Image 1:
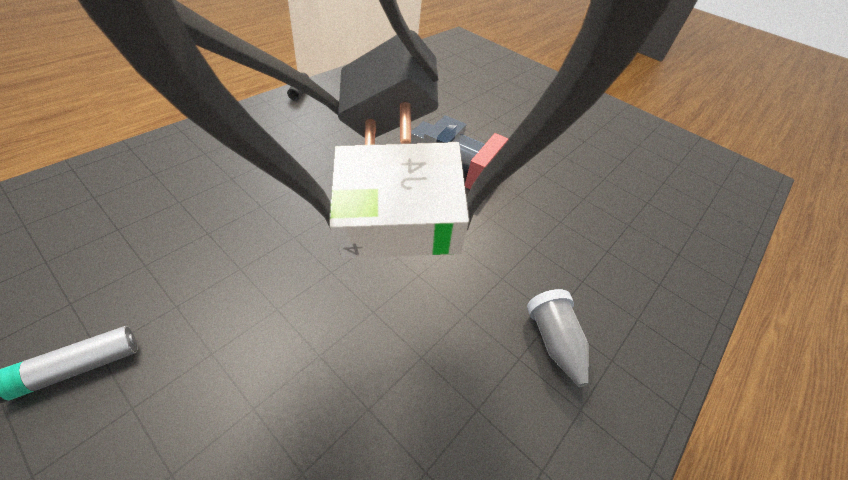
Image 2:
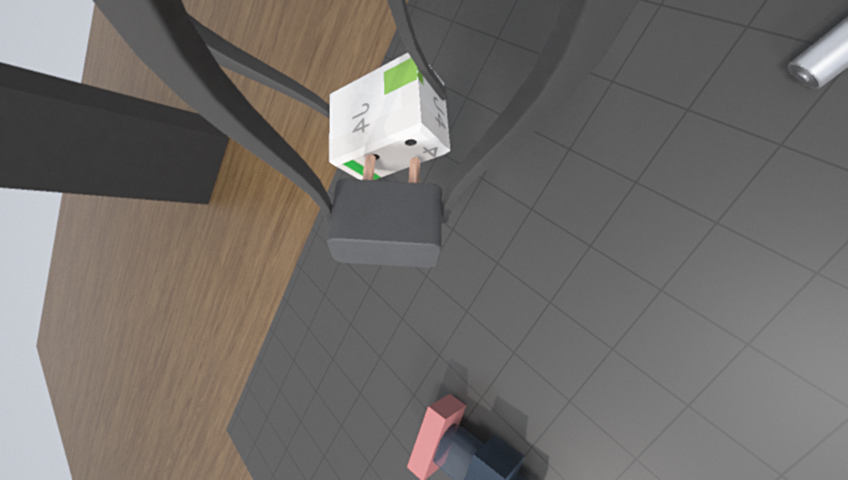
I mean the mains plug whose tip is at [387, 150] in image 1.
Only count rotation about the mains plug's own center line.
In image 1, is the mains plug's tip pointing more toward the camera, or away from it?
toward
